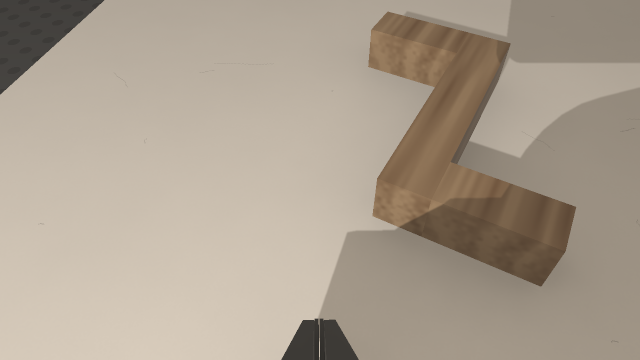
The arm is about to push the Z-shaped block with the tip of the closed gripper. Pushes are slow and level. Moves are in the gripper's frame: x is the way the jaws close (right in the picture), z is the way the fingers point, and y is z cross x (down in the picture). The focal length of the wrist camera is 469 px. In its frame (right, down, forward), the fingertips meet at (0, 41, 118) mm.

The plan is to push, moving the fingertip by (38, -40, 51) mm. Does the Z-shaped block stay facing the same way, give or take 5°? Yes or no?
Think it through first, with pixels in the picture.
The push goes from (319, 342) to (425, 157).
In the picture, it goes mostly up.
The center of mass is at (448, 121). Projected to the push's height, it's at (450, 112).
The push's line passes through the center of mass.
Pushing up, through the center of mass, slides it with almost no turn.
Answer: Yes

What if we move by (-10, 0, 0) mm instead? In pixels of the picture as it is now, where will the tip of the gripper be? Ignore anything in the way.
(279, 343)

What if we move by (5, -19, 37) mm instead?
(334, 227)

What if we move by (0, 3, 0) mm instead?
(319, 354)

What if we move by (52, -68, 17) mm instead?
(511, 66)
